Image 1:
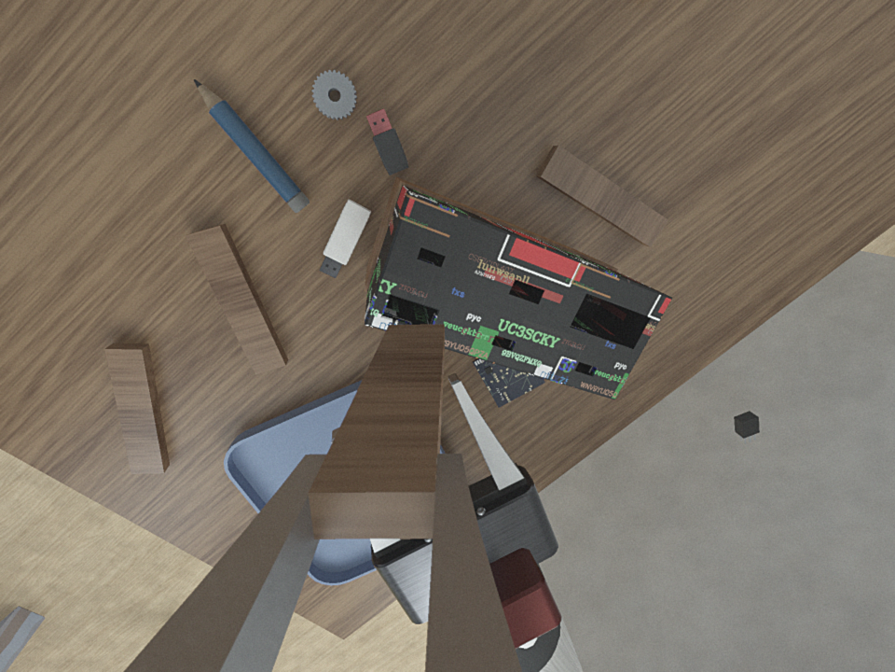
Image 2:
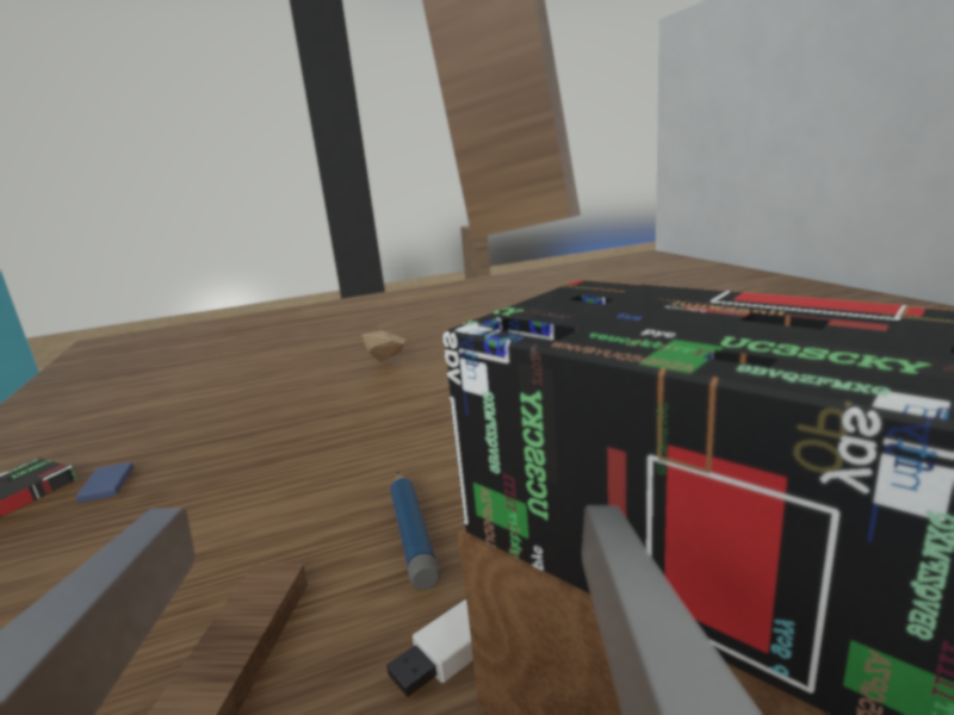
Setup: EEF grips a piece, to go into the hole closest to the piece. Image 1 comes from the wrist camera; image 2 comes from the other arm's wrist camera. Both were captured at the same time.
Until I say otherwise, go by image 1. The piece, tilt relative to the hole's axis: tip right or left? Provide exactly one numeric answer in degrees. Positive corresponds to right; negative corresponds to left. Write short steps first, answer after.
Tip at (417, 336)
50 mm back along its center line: (403, 390)
If it were straight, that would be at (430, 399)
The difference has a component of 23.9 px left
At about 3.42 px/mm, that's 23.9 / 3.42 = 7.0 mm
Its tail end leans asin(7.0 / 50) = 8° that way, so its tip points right
=> +8
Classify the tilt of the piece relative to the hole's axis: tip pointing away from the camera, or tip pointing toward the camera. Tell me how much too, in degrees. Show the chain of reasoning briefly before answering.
Tip at (417, 336)
50 mm back along its center line: (403, 390)
If it were straight, that would be at (430, 399)
The difference has a component of 13.3 px toward the camera
At about 2.97 px/mm, that's 13.3 / 2.97 = 4.5 mm
Its tail end leans asin(4.5 / 50) = 5° that way, so its tip points away from the camera
=> 5° away
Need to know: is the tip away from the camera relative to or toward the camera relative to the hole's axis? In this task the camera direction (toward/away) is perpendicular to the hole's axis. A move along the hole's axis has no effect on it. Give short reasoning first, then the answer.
Image 1: tip at (417, 336), hole at (410, 313)
Image 2: tip at (526, 227), hole at (530, 326)
Let g be the gap along the axis, d the offset away from image 1's camera, and s the offset to the right in image 1
s ≈ 0.7 mm
In image 1 it looks 9.6 mm out along the axis: 0.33 g + 0.94 d = 9.6
In image 2 it looks 21.5 mm out along the axis: 0.96 g - 0.28 d - 0.04 s = 21.5
Solving: g = 23.0 mm, d = 2.1 mm
=> away
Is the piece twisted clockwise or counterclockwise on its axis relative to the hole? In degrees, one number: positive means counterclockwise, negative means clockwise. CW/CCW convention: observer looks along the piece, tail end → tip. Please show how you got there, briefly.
Across its tip, its midline runs from (389, 336) to (444, 336)
Matched to the hole, that would run from (390, 327) to (442, 346)
So it's rolled about 21° counterclockwise
=> +21
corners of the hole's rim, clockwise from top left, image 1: (390, 294), (438, 310), (430, 331), (382, 316)
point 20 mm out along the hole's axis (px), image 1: (413, 329)
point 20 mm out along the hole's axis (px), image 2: (525, 240)
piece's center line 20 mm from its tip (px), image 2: (508, 131)
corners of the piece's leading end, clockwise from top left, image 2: (471, 238), (487, 234), (580, 215), (570, 217)
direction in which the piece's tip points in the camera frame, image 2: [0.21, 0.96, 0.21]
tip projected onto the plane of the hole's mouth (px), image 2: (532, 328)
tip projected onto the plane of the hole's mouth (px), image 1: (412, 317)
